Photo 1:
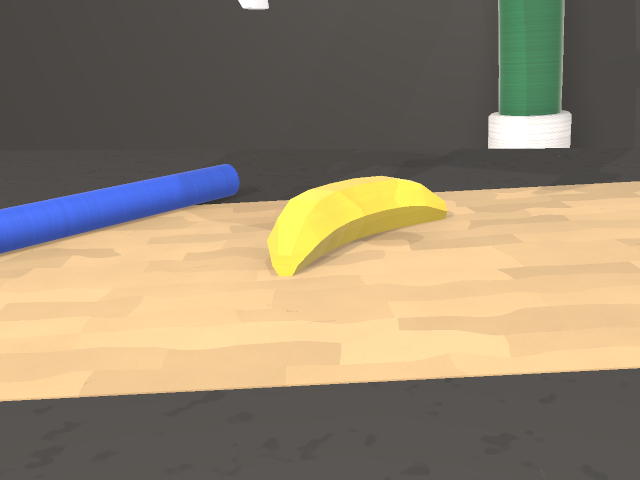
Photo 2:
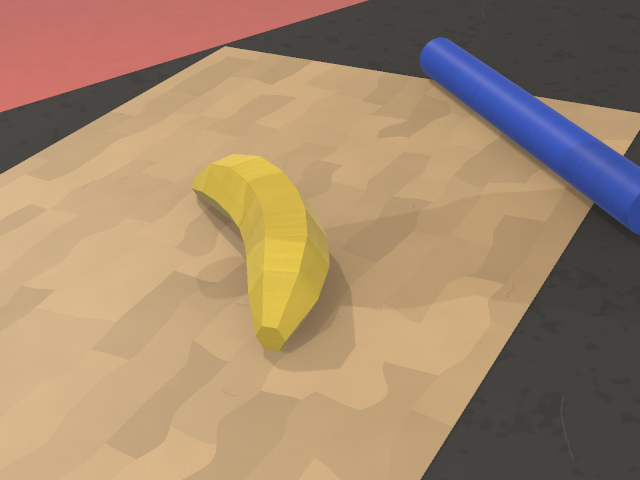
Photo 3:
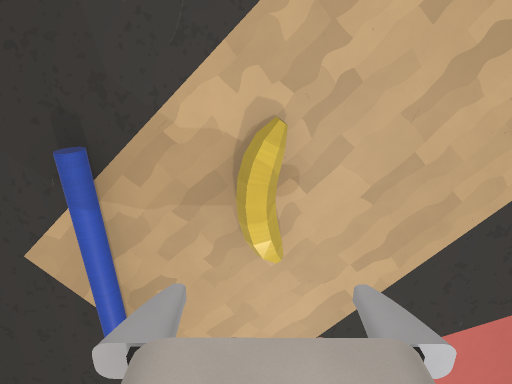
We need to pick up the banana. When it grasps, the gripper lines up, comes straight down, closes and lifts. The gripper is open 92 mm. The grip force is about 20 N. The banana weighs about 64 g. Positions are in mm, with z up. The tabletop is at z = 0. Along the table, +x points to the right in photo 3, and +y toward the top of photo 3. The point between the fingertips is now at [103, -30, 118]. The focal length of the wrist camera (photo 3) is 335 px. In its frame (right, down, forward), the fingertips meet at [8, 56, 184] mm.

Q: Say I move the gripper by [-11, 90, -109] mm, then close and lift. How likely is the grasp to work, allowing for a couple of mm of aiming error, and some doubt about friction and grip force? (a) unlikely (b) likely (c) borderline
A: a

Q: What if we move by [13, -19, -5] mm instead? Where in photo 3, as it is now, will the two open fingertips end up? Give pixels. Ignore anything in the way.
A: [212, 313] and [369, 314]

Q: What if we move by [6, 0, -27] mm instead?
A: [204, 265] and [351, 266]

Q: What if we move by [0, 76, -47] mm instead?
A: [191, 138] and [344, 139]

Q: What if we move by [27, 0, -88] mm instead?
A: [240, 221] and [356, 222]
